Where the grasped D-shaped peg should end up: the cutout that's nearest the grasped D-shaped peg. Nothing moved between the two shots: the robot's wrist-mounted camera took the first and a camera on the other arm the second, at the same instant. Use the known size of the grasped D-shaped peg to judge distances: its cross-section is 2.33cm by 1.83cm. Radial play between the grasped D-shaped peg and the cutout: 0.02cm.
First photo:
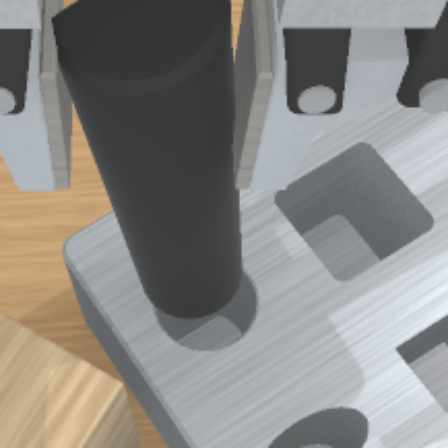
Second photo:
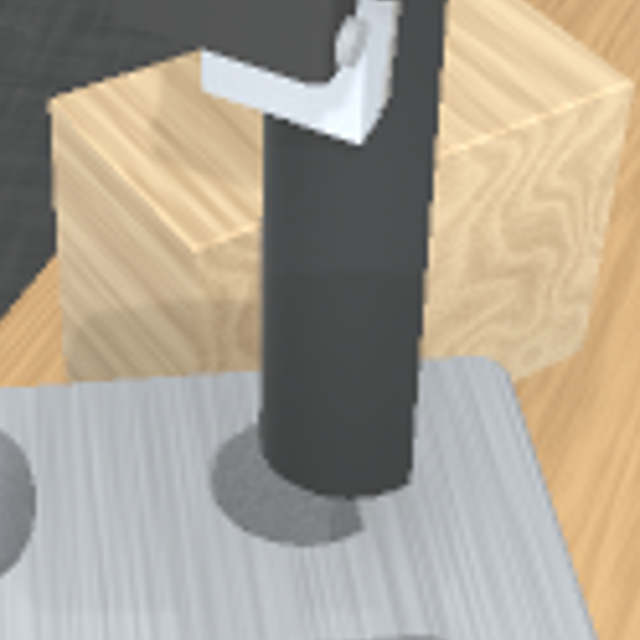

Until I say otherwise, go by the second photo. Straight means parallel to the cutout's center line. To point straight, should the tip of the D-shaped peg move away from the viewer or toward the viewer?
away
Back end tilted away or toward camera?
away
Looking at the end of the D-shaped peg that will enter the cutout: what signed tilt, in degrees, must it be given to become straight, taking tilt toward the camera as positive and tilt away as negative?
-5°
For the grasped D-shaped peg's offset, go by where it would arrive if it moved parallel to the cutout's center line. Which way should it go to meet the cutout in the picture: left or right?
Left
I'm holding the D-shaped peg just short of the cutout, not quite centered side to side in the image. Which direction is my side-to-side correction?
Leftward.
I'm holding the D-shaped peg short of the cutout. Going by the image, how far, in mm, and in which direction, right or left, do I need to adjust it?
6 mm, left
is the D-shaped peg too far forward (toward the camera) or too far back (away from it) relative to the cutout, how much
too far back, 1 mm
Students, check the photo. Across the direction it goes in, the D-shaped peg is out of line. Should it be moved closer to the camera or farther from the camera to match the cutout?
Closer
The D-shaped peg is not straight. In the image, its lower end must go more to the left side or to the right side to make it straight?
left
